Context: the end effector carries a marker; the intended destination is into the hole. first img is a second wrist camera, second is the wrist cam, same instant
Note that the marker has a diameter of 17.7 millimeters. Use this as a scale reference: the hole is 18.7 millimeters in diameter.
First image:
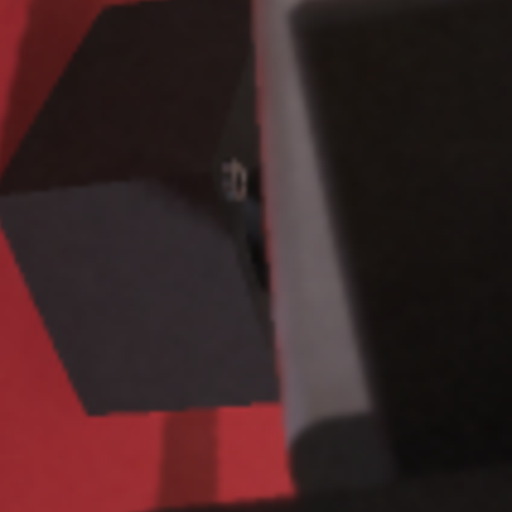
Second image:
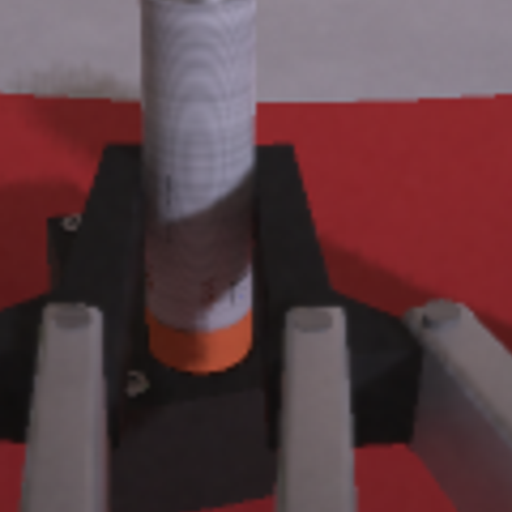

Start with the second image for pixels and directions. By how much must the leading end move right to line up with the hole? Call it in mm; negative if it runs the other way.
0.4

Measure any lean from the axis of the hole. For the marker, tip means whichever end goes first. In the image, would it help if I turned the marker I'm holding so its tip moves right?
No

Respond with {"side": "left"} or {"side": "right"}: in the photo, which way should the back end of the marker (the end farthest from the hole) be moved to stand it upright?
{"side": "right"}

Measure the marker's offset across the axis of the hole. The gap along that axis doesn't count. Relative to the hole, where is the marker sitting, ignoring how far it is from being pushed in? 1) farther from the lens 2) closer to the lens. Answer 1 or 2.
2

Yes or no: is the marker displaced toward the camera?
Yes

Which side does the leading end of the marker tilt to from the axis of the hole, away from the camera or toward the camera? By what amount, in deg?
3° toward

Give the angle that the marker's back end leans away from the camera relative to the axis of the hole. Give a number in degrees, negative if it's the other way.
3

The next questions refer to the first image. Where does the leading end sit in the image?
[276, 235]

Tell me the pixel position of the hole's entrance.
[263, 229]

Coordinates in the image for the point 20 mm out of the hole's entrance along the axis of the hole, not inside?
[393, 214]

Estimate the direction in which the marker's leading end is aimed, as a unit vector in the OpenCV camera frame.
[-0.99, 0.16, 0.02]

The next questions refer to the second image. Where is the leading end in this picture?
[199, 345]

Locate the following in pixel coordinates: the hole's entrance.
[202, 340]

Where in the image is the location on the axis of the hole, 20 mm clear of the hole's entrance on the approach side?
[205, 258]

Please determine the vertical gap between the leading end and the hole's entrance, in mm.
3.2

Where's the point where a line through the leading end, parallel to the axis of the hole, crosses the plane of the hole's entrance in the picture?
[199, 357]

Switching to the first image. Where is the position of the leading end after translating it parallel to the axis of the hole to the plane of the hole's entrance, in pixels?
[255, 237]

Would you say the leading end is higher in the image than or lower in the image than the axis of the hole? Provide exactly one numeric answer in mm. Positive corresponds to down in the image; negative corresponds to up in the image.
1.1
